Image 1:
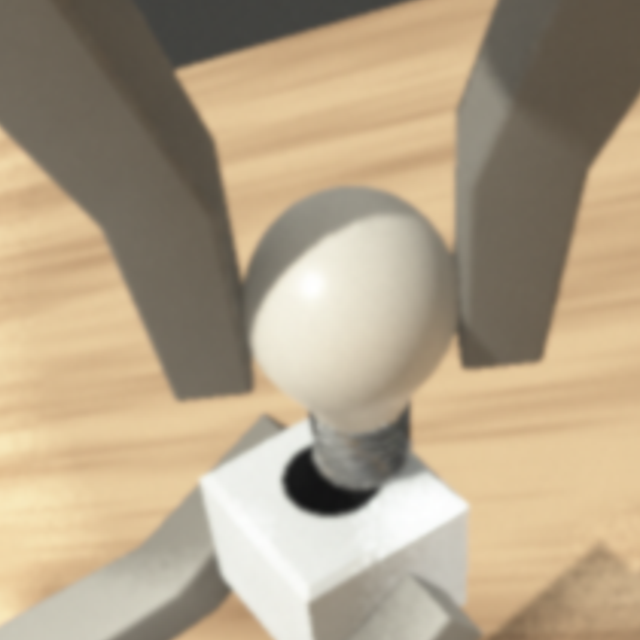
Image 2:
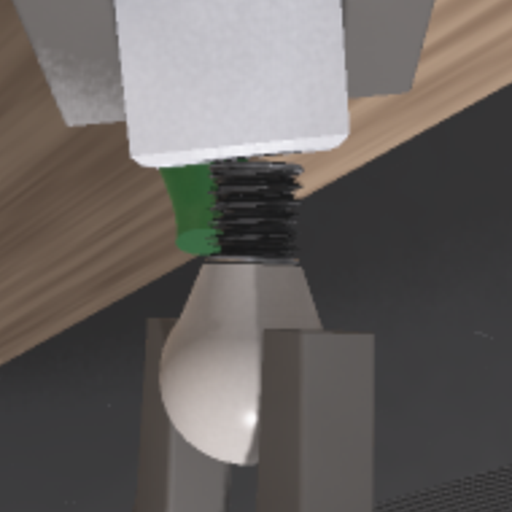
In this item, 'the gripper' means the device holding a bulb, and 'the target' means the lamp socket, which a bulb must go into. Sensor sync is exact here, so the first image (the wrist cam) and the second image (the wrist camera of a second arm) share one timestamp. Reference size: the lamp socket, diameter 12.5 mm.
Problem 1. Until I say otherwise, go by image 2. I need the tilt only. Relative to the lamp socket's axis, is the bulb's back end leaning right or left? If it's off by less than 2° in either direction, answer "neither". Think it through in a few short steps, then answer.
Leading end at (256, 165)
30 mm back along its center line: (246, 410)
If it were straight, that would be at (276, 407)
The difference has a component of 29.8 px left
At about 7.98 px/mm, that's 29.8 / 7.98 = 3.7 mm
Its back end leans asin(3.7 / 30) = 7° that way, so its leading end points right
Final answer: left
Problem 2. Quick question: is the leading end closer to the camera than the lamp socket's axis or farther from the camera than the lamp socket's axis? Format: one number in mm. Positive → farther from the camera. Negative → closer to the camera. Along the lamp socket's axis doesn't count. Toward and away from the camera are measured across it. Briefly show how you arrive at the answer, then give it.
Image 2: leading end at (256, 165), lamp socket at (250, 156)
Image 1: leading end at (363, 448), lamp socket at (332, 477)
Let g be the gap along the axis, d the offset away from image 2's camera, and s the offset to the right in image 2
s ≈ 0.7 mm
In image 2 it looks 1.1 mm out along the axis: 1.0 g + 0.02 d = 1.1
In image 1 it looks 3.9 mm across the axis (right is positive): 0.87 d - 0.5 s = 3.9
Solving: g = 1.0 mm, d = 4.9 mm
Final answer: 4.9
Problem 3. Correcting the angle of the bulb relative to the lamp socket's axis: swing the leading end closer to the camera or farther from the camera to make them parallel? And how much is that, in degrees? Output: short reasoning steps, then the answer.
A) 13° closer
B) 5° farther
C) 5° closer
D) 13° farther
If it were straight, the bulb would be seen about 89° from end-on
It's seen about 84° from end-on
Its back end leans 89 - 84 = 5° closer to the camera, so its leading end points farther from the camera
Final answer: C
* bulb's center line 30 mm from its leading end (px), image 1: (347, 273)
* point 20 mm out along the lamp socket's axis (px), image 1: (319, 349)
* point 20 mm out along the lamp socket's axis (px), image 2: (264, 326)
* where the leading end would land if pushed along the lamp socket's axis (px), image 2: (255, 157)
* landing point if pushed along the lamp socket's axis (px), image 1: (363, 454)
